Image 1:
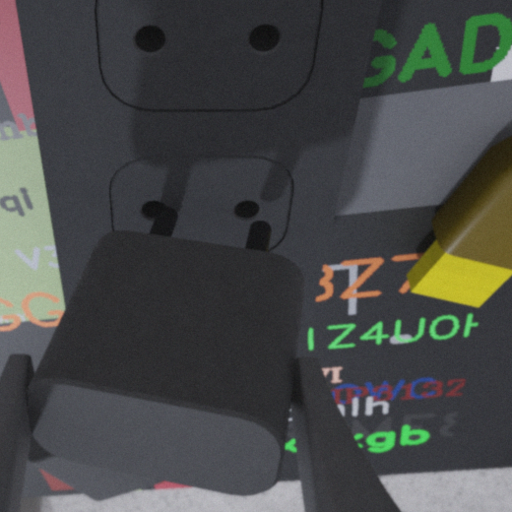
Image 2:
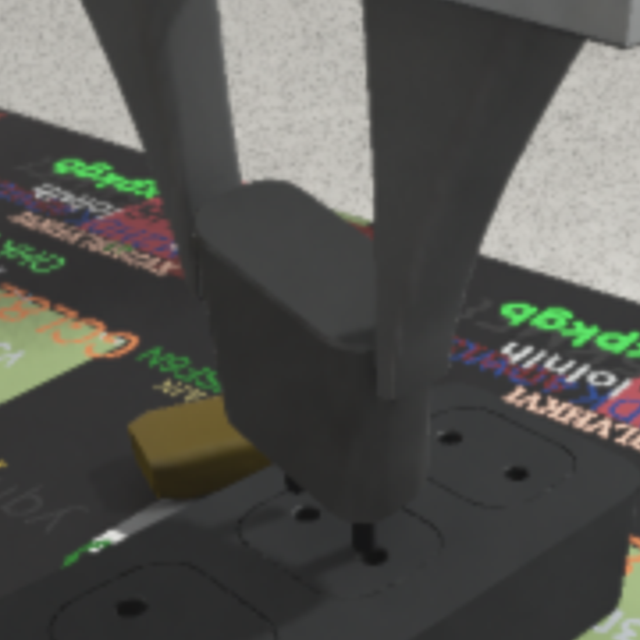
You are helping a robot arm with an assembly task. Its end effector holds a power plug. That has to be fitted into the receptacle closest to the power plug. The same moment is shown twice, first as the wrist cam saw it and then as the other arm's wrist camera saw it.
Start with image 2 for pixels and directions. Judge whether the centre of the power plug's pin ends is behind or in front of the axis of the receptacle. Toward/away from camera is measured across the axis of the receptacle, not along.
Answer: behind
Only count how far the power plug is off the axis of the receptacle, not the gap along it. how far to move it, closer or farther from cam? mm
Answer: closer, 2.3 mm
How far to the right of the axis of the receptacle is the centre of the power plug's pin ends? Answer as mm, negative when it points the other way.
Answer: -1.5
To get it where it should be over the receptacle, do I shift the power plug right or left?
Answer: right
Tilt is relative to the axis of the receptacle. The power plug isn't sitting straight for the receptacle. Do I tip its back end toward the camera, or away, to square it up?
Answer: Away
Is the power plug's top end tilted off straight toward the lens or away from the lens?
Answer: Toward the lens, 15 degrees.
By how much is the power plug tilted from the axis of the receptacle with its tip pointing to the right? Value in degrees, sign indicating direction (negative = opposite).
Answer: -1
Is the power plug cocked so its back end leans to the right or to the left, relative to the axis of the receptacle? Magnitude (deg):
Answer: right, 1 deg
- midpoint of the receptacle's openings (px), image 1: (200, 210)
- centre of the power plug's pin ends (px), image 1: (214, 220)
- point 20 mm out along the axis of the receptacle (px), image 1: (203, 285)
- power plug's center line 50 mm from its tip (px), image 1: (159, 409)
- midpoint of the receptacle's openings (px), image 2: (339, 533)
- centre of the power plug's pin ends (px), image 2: (330, 516)
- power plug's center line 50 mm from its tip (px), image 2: (314, 293)
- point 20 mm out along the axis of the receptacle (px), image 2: (331, 440)
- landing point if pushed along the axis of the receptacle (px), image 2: (331, 527)
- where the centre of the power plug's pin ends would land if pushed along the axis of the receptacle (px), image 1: (213, 211)
